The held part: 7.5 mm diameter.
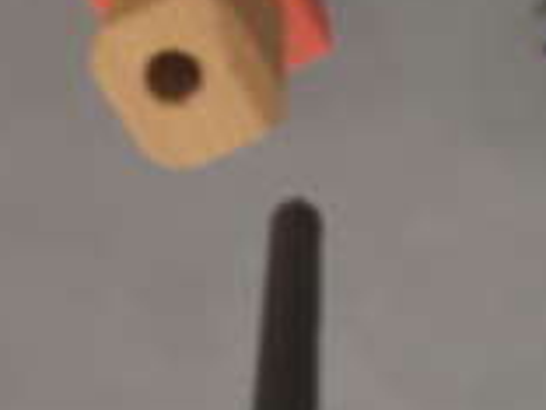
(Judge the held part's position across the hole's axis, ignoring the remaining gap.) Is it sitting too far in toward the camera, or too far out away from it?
Too far out away from it

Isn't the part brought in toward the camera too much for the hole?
No

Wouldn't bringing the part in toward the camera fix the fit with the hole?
Yes

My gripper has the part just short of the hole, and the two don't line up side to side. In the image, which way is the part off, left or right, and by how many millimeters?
Right, 20 mm

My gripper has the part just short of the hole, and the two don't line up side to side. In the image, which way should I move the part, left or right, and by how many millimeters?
Left, 20 mm

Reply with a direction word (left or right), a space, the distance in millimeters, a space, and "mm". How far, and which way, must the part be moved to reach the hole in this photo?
left 20 mm

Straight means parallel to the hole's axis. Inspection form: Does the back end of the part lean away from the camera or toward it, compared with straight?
The back end leans 9° toward the camera.

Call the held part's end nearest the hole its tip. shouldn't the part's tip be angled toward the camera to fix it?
yes
